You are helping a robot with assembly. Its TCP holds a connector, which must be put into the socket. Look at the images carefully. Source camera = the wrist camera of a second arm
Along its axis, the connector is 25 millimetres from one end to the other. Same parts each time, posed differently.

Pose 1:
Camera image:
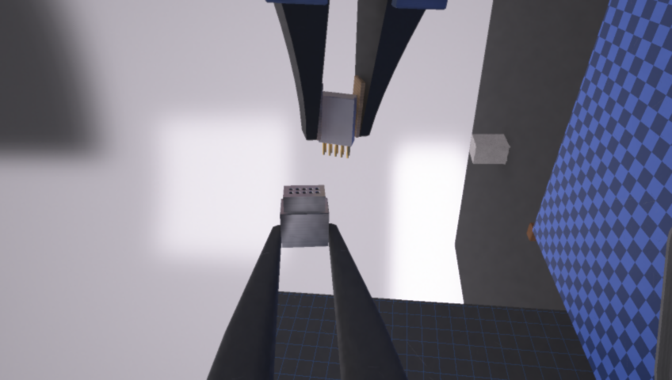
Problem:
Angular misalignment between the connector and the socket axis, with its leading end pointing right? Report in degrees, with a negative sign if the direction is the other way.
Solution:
0

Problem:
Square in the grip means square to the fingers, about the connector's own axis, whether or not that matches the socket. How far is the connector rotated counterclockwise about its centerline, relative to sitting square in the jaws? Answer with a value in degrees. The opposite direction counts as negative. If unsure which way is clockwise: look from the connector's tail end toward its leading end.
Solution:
-30

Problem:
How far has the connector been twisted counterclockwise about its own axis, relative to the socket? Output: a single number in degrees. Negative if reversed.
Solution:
-19

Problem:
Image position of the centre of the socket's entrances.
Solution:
(304,190)

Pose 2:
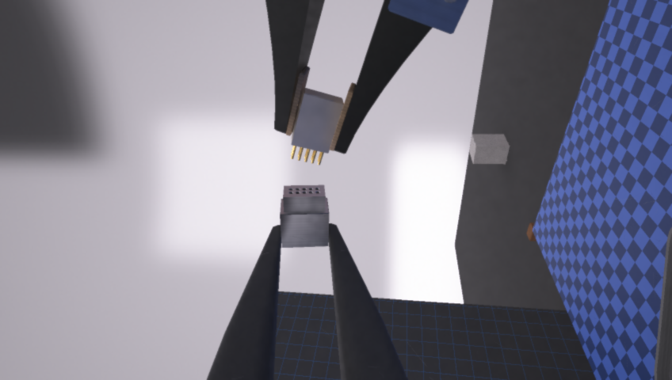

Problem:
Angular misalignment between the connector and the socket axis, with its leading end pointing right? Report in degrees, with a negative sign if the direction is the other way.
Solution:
-15

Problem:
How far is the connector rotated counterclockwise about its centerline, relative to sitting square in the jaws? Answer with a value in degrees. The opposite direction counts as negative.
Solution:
14

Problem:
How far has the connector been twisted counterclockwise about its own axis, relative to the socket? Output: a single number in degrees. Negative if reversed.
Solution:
1

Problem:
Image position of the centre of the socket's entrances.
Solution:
(304,190)

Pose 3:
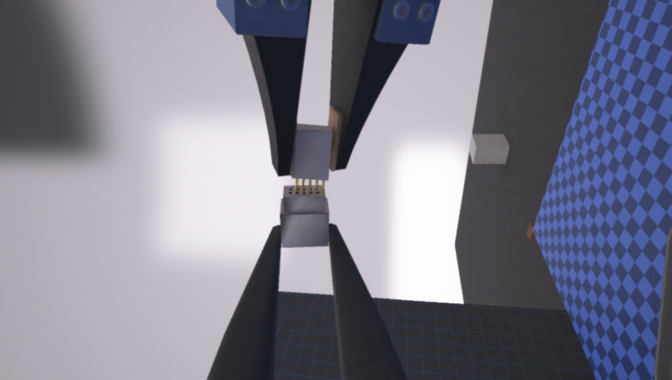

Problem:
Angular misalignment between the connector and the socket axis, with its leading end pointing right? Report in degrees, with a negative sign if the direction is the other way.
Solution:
-3

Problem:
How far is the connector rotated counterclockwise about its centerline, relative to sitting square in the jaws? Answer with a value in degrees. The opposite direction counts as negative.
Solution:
-22

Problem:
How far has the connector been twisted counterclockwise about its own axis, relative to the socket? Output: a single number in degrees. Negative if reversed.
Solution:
-4

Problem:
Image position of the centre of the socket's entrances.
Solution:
(304,190)

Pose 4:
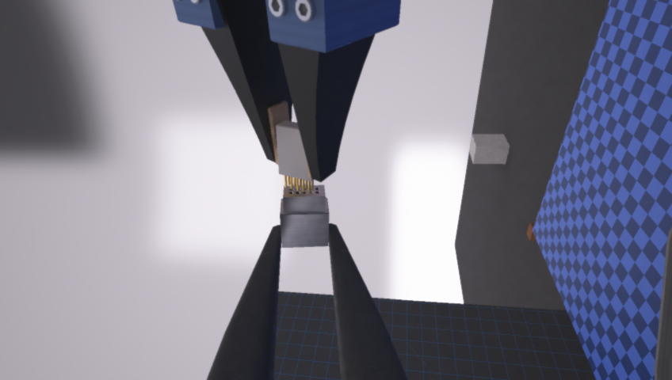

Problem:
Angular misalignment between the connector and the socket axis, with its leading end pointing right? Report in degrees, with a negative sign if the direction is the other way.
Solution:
0

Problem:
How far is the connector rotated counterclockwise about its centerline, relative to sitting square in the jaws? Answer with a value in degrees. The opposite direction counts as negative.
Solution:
14

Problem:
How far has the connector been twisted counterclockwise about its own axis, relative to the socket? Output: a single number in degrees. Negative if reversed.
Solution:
-27

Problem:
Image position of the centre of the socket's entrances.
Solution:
(304,190)

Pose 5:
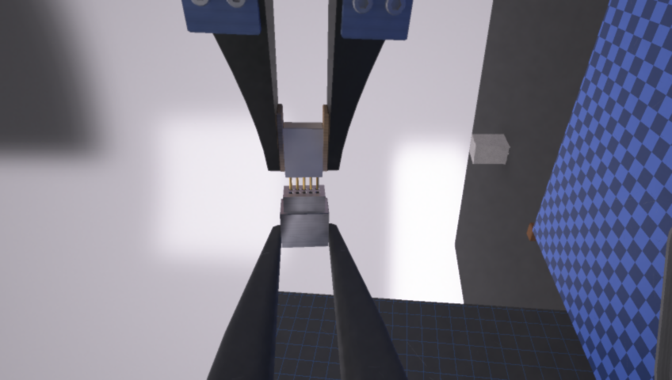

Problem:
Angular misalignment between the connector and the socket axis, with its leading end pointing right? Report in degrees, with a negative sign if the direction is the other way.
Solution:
0

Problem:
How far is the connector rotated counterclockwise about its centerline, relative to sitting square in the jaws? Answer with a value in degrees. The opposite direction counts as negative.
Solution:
0

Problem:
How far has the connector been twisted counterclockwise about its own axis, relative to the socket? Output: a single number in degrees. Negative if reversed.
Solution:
0

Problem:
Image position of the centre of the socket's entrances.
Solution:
(304,190)
